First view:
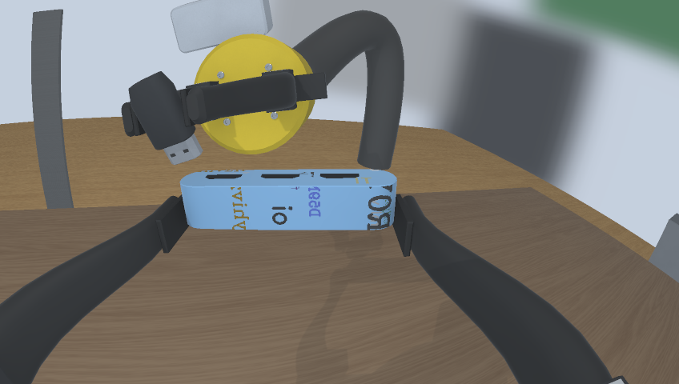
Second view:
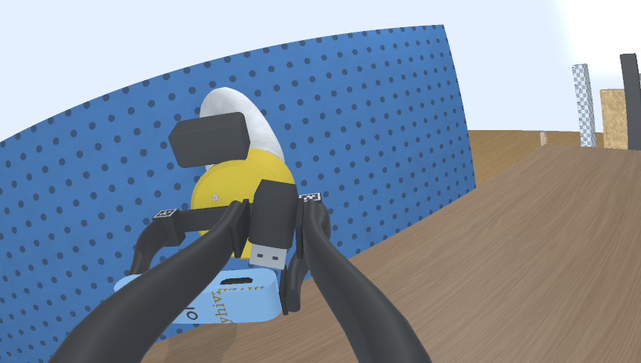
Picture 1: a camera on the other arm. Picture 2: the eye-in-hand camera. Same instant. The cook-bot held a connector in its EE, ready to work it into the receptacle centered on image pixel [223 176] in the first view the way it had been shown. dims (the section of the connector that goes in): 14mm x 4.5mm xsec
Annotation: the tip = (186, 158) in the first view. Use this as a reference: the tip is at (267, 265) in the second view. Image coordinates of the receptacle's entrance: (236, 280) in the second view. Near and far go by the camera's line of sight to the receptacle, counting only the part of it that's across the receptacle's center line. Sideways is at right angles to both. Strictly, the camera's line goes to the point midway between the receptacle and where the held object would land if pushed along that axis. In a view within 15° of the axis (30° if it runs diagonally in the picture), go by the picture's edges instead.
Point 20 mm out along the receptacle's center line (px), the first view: (217, 124)
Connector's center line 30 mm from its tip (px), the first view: (149, 90)
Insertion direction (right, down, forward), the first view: [-0.01, 0.92, 0.39]
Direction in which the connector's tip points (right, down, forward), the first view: [0.25, 0.75, 0.61]
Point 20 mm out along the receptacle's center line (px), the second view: (226, 238)
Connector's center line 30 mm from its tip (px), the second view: (277, 192)
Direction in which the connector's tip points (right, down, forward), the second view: [-0.15, 0.99, -0.01]
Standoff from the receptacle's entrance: 6.9 mm
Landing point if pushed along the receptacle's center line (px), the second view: (270, 279)
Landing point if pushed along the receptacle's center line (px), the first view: (189, 176)

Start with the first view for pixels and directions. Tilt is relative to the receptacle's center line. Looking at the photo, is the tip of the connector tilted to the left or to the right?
To the right.

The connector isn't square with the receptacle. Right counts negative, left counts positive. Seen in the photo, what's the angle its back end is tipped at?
20.2°

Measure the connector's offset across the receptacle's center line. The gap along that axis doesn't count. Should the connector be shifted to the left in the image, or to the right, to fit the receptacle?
It should be shifted to the right.

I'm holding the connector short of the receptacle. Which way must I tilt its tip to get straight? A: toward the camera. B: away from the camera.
A

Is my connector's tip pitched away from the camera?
Yes.

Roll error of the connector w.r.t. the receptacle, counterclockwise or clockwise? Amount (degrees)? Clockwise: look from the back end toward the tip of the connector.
Clockwise, 1.7°

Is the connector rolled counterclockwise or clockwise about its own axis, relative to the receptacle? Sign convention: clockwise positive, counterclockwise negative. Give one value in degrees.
1.7

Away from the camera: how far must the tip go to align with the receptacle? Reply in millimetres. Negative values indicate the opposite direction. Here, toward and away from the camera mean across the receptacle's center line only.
-6.8
